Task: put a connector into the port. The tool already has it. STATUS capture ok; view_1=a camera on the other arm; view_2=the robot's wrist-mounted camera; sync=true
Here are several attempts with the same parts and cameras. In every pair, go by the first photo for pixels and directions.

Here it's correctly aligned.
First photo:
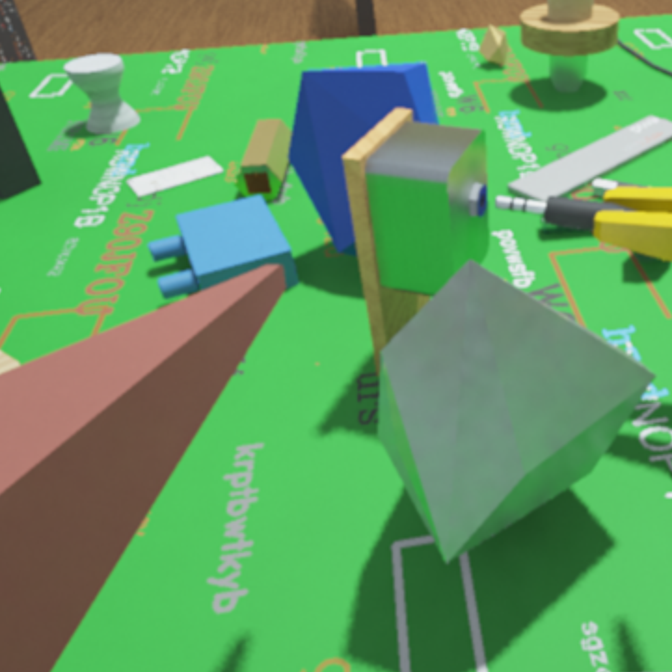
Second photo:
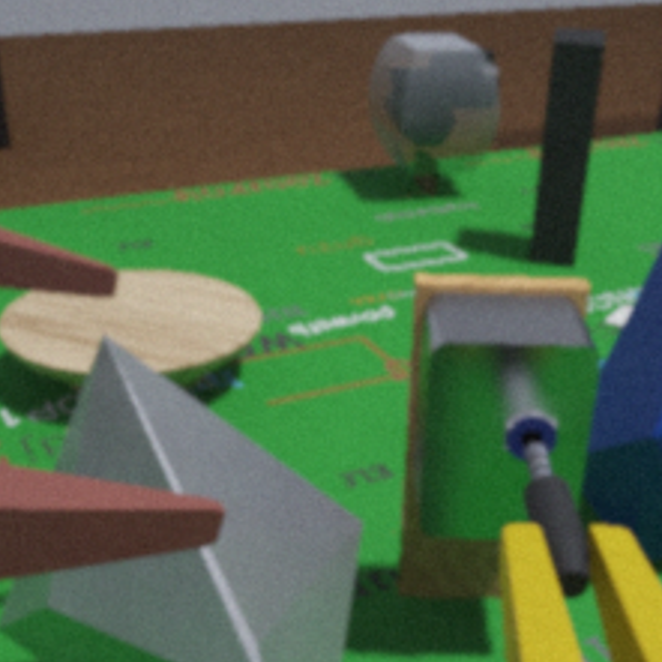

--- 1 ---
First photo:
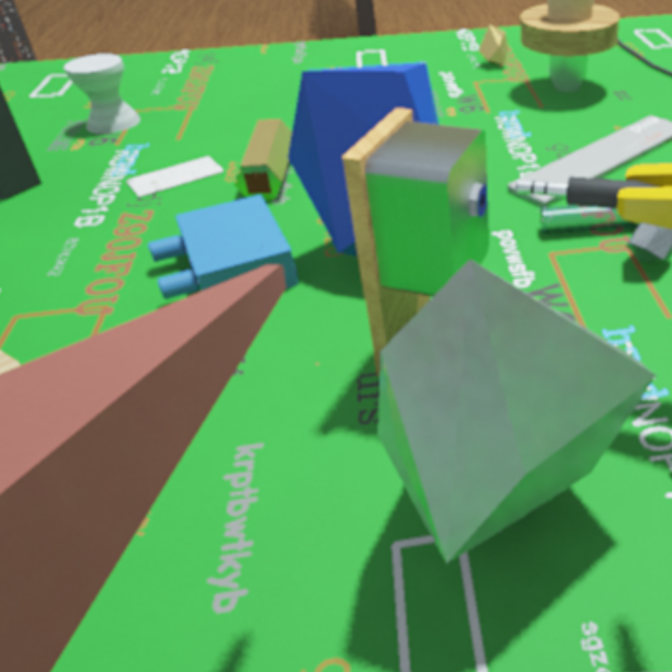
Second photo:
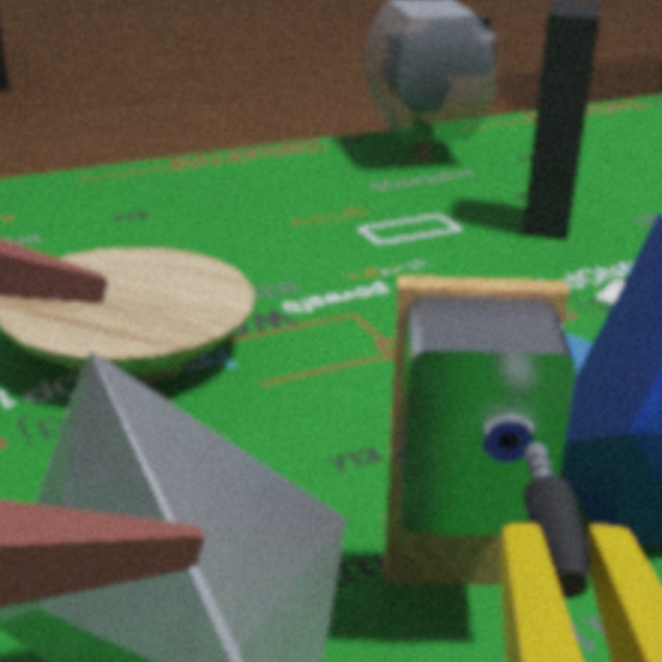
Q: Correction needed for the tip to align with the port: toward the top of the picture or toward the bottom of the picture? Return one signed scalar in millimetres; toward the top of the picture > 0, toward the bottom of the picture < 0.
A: -4.9
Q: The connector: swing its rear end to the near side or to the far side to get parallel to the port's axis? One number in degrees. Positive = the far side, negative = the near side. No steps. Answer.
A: 1
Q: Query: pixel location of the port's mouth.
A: [482, 200]
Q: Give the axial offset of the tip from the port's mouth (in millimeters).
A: 8.7

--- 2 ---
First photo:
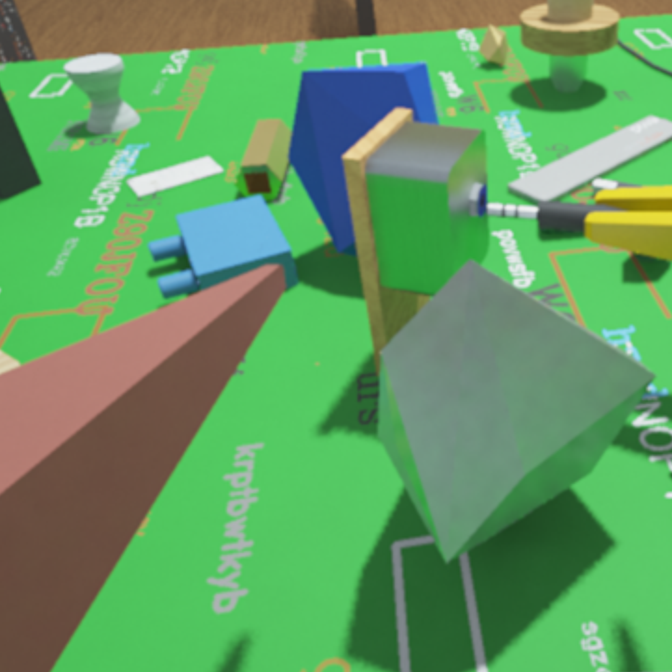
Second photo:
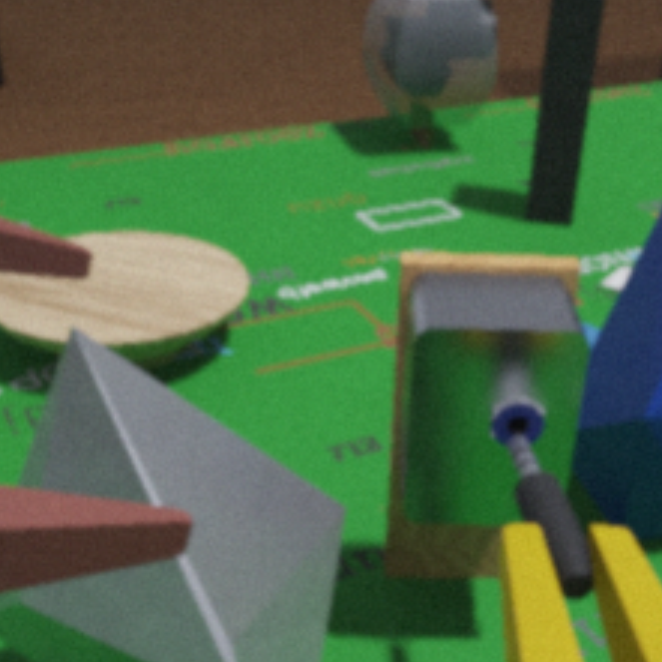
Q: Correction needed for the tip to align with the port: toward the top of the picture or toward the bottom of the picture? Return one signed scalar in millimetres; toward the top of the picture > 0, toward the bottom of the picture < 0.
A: 2.3
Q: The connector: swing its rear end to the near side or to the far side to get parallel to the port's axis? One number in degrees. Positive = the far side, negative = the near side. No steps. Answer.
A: -5
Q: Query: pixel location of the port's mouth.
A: [482, 200]
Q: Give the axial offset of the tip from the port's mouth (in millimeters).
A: 1.2

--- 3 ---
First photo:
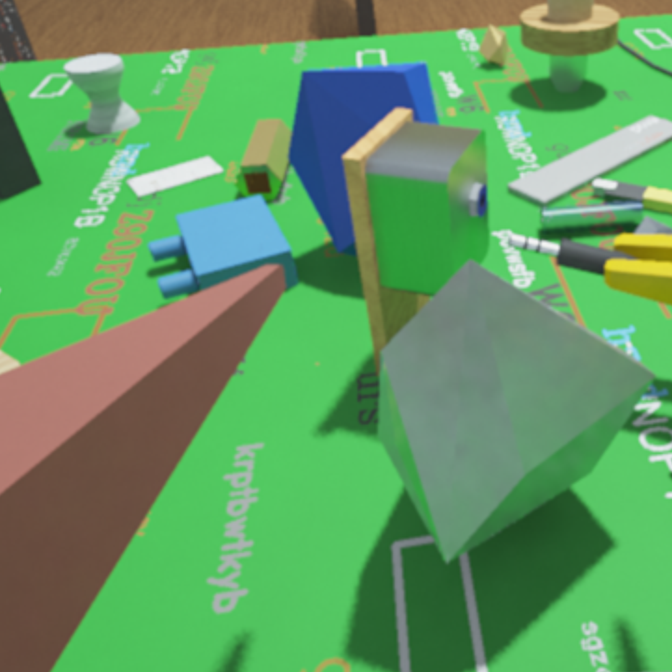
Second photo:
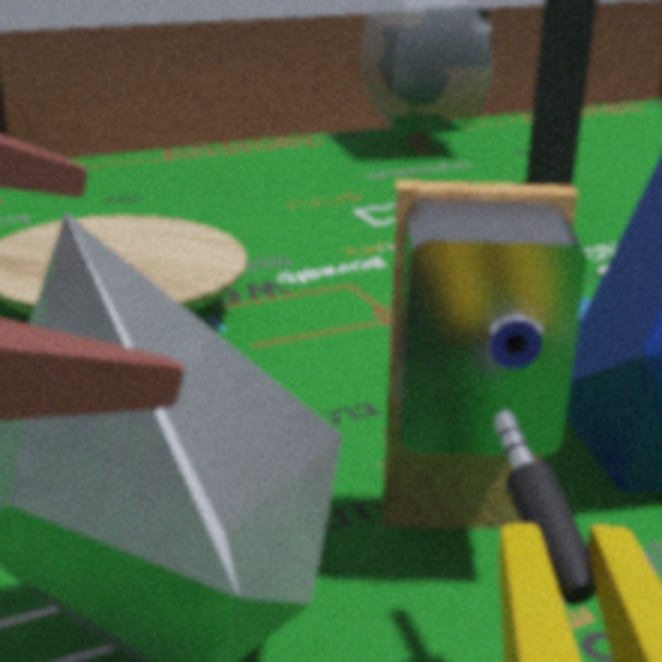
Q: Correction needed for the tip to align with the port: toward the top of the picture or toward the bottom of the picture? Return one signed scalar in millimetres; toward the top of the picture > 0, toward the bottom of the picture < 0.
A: 9.4
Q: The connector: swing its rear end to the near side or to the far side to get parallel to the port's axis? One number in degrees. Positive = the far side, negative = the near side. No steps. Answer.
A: -18
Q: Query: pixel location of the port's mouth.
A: [482, 200]
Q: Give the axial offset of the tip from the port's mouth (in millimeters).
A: 7.8

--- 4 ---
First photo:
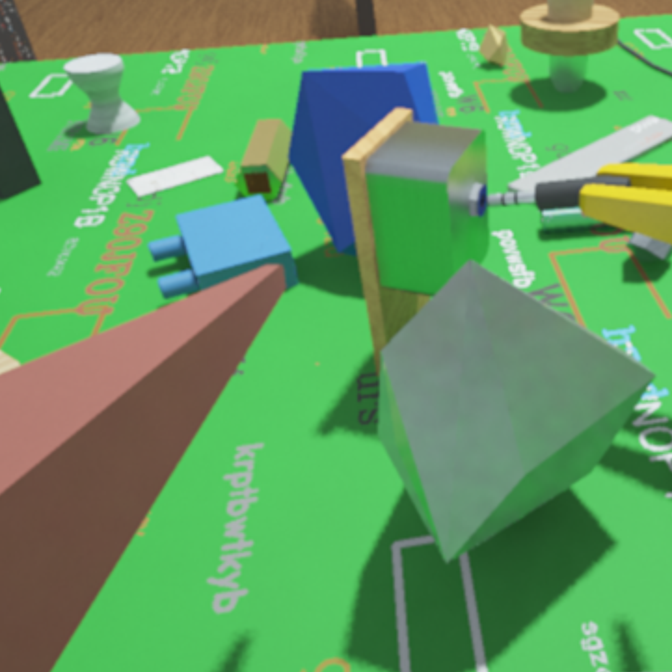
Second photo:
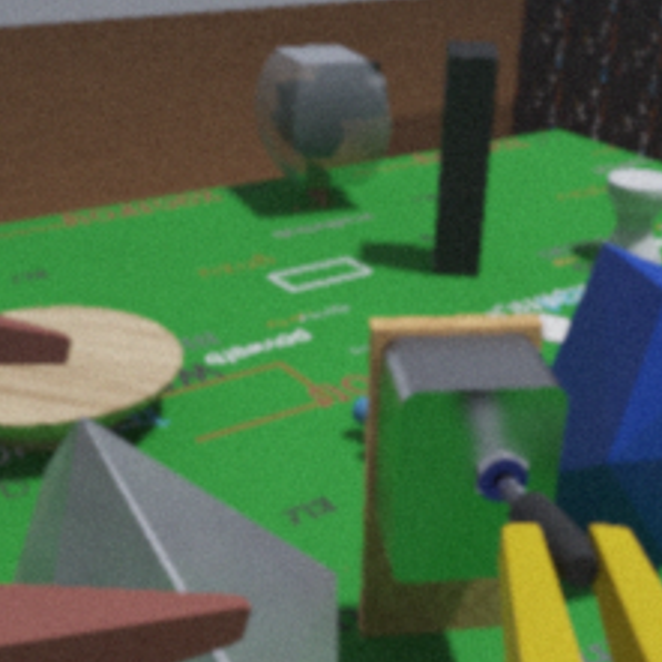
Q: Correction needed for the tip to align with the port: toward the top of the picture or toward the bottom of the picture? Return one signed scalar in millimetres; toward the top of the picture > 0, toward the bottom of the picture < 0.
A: 0.0
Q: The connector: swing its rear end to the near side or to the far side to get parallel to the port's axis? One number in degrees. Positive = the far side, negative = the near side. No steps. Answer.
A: 6
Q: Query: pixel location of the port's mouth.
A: [482, 200]
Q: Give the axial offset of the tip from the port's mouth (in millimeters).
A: 1.8
